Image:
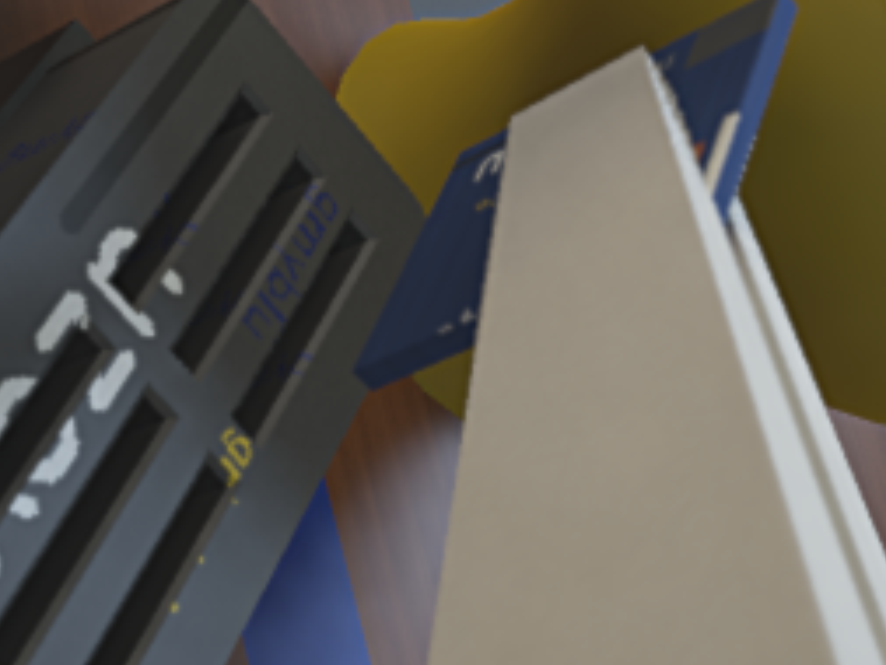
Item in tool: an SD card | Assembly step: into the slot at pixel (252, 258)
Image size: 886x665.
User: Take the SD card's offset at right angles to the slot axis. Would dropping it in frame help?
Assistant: No
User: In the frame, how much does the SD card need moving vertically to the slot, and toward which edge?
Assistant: 5.4 mm, toward the top edge
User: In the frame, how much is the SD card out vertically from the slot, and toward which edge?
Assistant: 5.4 mm, toward the bottom edge
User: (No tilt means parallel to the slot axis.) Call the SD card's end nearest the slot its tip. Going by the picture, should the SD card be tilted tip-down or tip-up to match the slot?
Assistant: tip-up
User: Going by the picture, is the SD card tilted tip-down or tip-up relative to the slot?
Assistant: tip-down
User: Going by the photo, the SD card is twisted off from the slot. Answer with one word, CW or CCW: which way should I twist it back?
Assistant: CW
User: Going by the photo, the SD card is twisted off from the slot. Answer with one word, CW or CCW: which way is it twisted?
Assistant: CCW
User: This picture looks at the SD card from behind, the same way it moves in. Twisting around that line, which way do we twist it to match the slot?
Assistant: Clockwise.
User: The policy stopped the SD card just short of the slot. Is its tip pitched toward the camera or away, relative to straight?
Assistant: Its tip is pitched away from the camera.
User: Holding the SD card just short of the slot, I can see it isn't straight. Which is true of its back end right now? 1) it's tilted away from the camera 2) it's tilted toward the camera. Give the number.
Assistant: 2
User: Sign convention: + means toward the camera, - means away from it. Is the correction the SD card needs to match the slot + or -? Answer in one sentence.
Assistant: The correction is -.
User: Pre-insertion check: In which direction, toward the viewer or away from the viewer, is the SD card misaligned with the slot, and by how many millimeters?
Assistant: Toward the viewer, 5.1 mm
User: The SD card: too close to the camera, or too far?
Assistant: Too close
